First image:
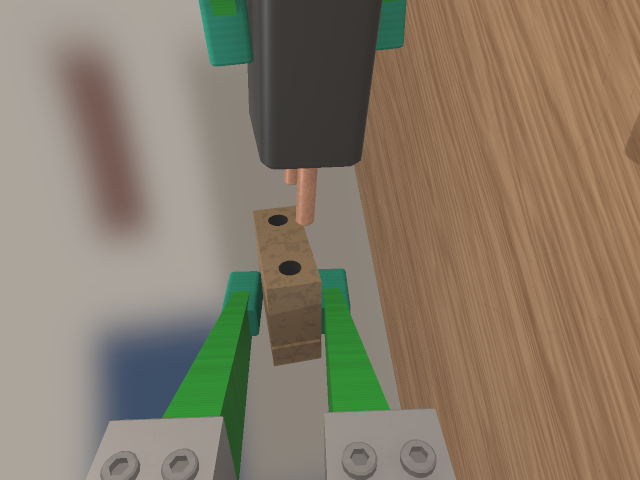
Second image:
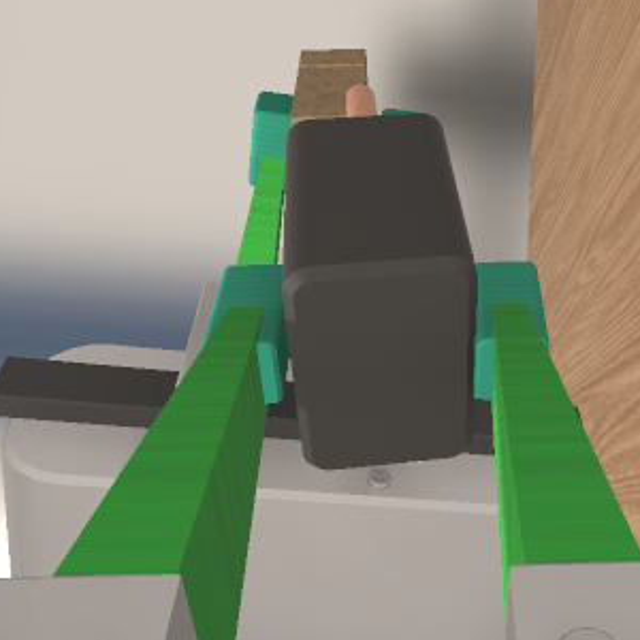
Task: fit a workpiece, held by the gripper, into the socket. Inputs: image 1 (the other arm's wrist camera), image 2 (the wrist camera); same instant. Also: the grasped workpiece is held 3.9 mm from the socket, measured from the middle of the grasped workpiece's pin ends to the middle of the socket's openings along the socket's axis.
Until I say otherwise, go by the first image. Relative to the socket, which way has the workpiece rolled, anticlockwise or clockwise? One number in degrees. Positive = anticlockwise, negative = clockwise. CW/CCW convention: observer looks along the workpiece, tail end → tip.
0
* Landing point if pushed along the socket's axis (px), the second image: (363, 136)
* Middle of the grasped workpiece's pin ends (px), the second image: (363, 149)
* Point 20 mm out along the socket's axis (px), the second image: (329, 269)
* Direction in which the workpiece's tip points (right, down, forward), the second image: [-0.14, -0.57, 0.81]
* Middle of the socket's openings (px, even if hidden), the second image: (334, 196)
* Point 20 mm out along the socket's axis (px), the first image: (278, 165)
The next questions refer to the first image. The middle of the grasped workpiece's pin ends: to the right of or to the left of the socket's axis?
Right
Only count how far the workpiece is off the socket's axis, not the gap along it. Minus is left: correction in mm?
-4.0 mm
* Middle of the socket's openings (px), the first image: (283, 242)
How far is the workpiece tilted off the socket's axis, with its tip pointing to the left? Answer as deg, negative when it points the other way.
4
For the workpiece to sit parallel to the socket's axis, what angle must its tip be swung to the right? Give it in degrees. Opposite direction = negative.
4
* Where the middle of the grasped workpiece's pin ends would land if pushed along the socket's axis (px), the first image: (298, 213)
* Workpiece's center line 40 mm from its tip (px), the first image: (304, 29)
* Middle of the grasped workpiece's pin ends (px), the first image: (297, 200)
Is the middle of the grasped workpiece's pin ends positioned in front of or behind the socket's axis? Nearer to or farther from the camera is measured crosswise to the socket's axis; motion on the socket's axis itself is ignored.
Behind
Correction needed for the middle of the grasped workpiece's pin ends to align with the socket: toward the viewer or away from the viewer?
Toward
